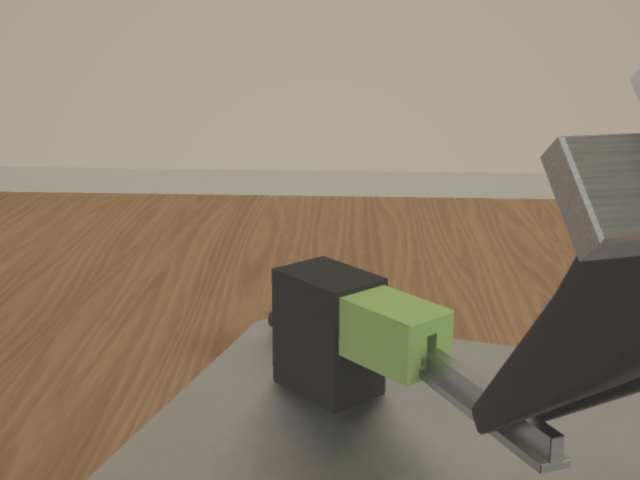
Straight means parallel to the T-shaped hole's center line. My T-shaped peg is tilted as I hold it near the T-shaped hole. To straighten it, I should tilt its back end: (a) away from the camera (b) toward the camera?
a

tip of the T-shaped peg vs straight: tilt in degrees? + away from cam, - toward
+19°

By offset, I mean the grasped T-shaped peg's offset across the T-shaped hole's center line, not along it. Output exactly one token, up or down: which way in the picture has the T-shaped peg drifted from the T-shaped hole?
down

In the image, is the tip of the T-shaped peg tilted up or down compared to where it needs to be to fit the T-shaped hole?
up
